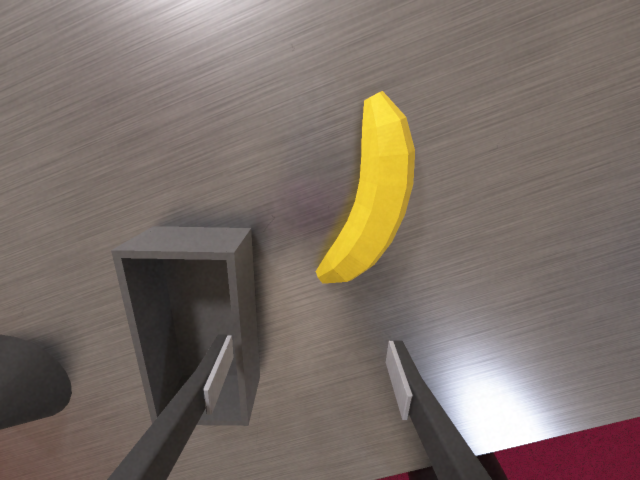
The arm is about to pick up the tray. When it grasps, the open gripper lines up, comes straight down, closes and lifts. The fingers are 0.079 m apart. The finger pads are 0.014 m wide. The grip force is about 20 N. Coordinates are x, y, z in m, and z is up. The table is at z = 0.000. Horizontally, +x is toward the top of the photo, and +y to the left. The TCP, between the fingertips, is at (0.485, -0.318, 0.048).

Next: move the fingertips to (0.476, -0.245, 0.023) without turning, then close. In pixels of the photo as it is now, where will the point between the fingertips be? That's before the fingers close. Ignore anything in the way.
(190, 332)

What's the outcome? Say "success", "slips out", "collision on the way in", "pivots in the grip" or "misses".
success

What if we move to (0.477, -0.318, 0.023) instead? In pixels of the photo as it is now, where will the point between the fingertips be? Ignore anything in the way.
(311, 330)

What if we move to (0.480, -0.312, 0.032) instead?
(300, 336)
